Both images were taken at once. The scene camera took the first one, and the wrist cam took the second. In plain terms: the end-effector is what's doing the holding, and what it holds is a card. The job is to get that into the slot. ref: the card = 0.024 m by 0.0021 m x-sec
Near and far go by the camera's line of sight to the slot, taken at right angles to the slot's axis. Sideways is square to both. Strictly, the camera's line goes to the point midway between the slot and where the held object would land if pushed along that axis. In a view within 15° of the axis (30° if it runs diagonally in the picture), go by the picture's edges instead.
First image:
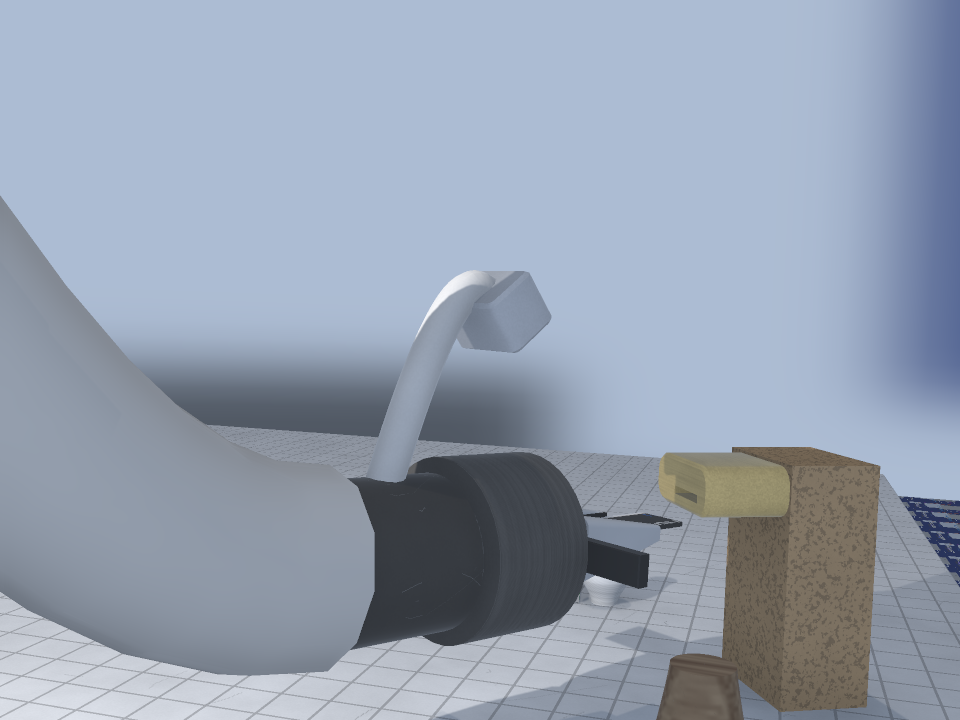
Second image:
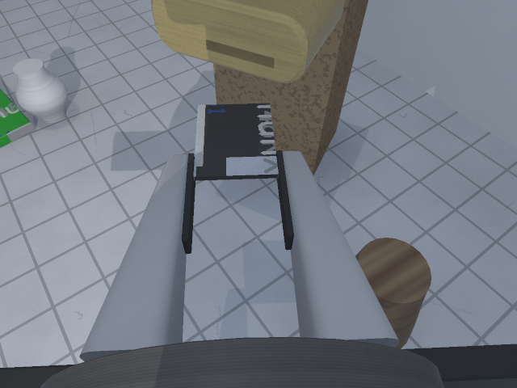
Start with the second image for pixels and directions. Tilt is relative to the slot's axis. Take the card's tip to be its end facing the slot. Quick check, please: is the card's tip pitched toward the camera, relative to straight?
No

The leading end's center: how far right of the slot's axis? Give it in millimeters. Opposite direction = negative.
+10

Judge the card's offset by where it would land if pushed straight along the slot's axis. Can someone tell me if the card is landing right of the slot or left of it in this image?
It's landing right of it.

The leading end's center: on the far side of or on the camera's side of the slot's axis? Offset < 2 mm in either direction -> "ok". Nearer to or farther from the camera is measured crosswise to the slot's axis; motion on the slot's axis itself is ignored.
far side

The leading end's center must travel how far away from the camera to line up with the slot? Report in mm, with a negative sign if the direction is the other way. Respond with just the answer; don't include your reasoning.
-6

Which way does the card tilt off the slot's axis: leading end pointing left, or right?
left

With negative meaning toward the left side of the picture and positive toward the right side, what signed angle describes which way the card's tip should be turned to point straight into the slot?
+23°
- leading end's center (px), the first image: (661, 519)
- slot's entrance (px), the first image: (685, 494)
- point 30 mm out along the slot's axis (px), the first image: (625, 494)
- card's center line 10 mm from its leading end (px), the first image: (647, 521)
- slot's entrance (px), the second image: (239, 53)
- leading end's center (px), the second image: (233, 106)
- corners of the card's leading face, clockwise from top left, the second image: (197, 104), (269, 102), (269, 107), (198, 109)
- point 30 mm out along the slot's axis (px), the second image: (192, 106)
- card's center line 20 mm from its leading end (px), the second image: (235, 147)
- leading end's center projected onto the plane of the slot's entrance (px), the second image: (251, 84)
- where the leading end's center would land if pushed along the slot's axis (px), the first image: (688, 518)

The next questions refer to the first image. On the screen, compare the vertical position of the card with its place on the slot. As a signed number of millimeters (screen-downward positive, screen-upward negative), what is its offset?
+11 mm
